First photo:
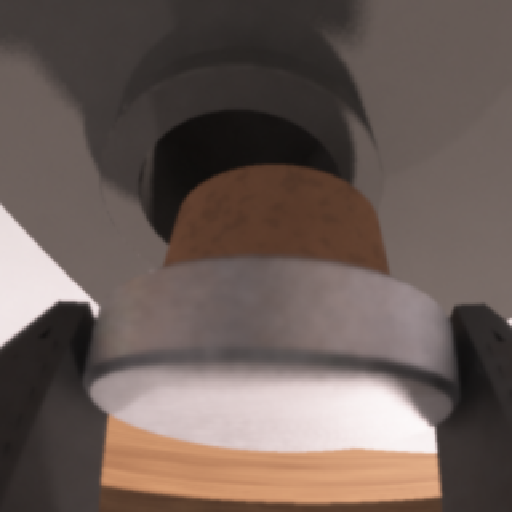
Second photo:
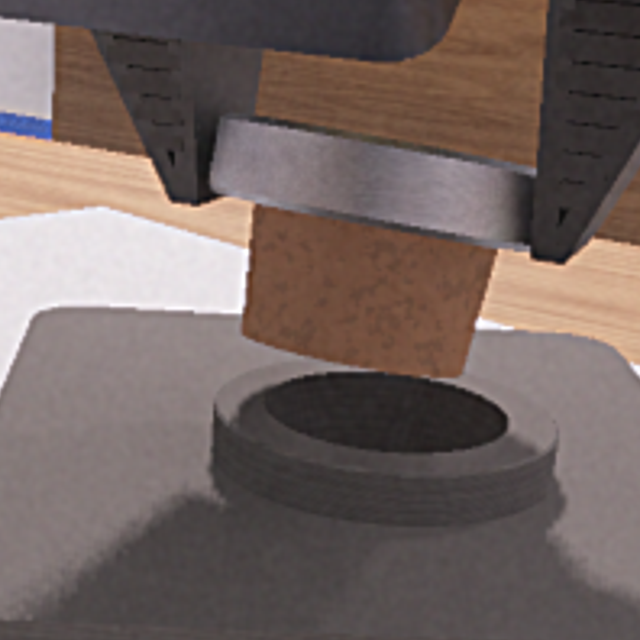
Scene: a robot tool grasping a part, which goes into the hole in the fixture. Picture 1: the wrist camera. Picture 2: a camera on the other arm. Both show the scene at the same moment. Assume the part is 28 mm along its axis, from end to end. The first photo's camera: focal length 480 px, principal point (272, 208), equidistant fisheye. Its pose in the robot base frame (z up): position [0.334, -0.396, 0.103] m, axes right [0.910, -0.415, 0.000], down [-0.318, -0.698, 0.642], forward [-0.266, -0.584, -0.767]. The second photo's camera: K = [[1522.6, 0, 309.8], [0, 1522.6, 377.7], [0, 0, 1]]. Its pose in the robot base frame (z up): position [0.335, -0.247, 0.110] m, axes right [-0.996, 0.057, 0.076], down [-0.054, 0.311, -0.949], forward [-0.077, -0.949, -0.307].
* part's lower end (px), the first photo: (278, 234)
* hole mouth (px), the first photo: (239, 200)
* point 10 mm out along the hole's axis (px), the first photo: (236, 245)
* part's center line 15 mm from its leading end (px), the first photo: (274, 326)
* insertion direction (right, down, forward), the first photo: [0.00, -0.64, 0.77]
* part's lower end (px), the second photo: (351, 352)
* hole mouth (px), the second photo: (386, 409)
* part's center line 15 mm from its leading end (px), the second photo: (372, 241)
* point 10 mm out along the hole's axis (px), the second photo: (393, 337)
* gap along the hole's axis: 7 mm
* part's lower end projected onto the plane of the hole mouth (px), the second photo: (347, 398)
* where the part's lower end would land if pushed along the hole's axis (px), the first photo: (277, 206)

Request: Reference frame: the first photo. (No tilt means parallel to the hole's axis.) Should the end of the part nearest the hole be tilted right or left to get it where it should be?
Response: left

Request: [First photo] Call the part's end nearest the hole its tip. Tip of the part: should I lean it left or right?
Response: Left.

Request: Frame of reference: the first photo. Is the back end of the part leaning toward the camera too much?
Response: No

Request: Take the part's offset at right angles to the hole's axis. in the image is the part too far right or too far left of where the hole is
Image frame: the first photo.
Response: too far right

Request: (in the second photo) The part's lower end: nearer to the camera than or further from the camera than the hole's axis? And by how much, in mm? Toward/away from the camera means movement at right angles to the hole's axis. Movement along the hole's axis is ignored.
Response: further, 3 mm

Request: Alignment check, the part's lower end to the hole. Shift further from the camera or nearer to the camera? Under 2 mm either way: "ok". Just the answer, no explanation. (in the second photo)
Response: nearer
